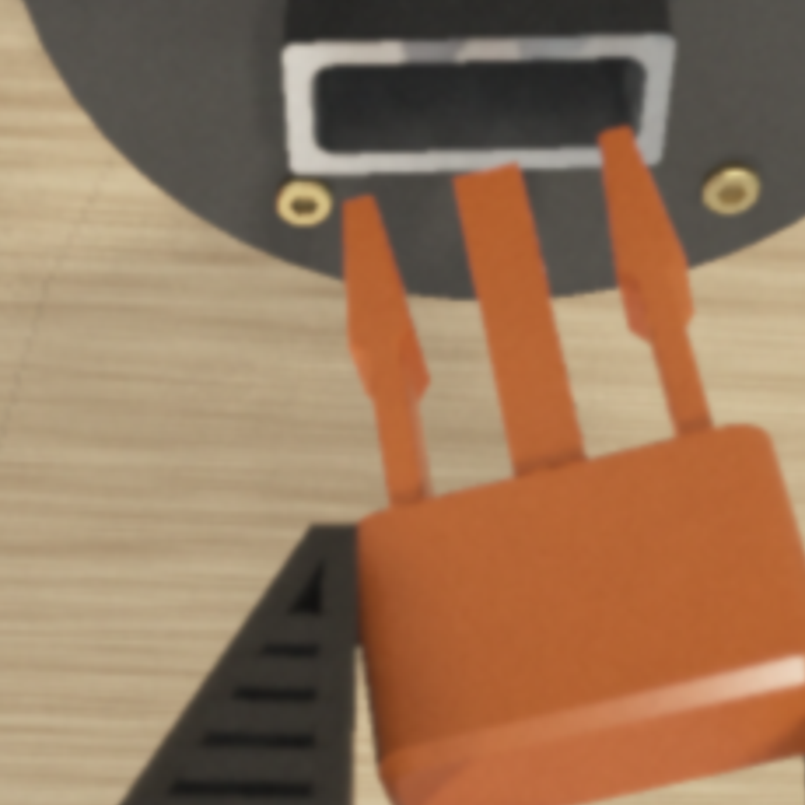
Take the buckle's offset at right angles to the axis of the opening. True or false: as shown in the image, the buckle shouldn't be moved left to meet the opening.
False
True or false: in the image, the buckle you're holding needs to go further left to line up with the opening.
True
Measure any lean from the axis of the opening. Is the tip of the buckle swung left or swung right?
It's swung left.
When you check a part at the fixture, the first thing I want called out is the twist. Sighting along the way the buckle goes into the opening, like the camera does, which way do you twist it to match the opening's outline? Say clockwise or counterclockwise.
clockwise
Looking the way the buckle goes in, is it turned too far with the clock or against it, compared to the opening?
Against it
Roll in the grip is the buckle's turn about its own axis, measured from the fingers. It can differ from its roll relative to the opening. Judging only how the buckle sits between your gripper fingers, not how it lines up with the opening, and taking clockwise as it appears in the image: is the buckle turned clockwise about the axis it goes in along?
No
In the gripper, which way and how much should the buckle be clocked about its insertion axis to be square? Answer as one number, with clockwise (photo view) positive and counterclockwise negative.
15°
